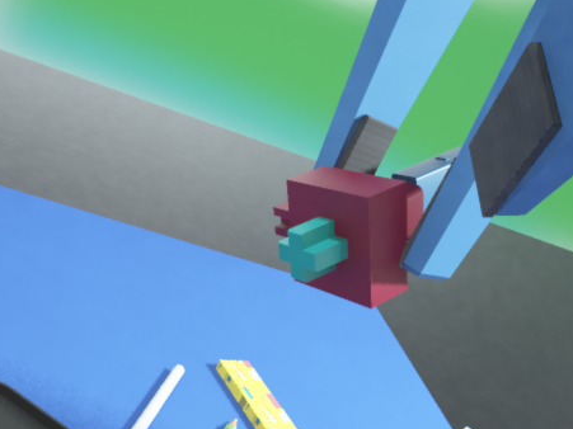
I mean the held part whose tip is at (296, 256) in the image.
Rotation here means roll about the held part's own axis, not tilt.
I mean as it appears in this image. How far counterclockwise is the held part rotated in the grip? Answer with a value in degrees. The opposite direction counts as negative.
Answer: 16
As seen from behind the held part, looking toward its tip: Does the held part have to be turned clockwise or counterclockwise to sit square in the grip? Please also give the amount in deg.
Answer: 16° counterclockwise
